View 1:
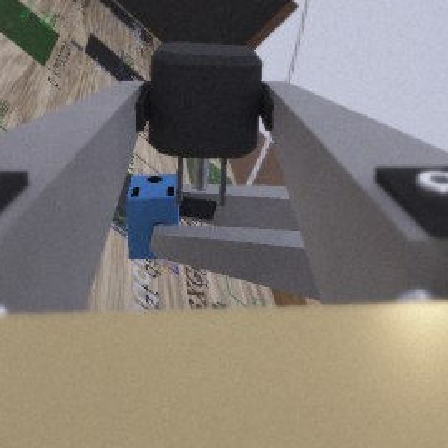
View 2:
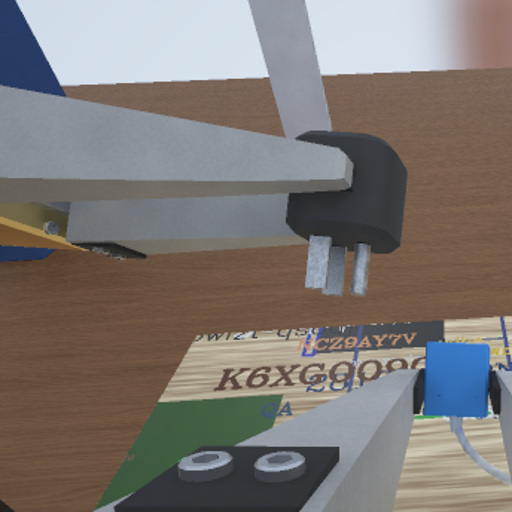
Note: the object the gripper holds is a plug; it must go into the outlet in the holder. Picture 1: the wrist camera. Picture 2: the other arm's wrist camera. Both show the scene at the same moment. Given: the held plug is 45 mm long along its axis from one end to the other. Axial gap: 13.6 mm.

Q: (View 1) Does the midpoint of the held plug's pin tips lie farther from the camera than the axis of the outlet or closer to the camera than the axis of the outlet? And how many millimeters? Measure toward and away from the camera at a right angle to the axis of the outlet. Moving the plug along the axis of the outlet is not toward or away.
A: closer, 37.4 mm
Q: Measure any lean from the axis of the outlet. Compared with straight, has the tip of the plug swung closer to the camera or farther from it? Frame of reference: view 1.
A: closer
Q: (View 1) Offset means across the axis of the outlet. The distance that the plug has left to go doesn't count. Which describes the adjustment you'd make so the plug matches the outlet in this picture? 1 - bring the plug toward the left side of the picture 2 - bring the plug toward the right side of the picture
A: 1
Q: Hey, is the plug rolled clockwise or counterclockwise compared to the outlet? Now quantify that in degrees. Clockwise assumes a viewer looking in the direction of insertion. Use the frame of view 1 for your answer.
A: clockwise, 2 deg
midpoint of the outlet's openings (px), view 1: (153, 185)
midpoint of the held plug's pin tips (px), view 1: (200, 195)
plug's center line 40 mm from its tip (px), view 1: (206, 66)
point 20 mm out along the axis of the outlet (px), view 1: (152, 135)
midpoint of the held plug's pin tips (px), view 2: (340, 293)
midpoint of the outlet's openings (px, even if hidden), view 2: (459, 345)
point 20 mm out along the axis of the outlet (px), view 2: (462, 288)
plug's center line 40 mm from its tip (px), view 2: (352, 168)
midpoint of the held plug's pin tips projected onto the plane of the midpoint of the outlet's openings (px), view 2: (337, 336)
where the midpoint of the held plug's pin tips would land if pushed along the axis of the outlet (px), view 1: (200, 235)
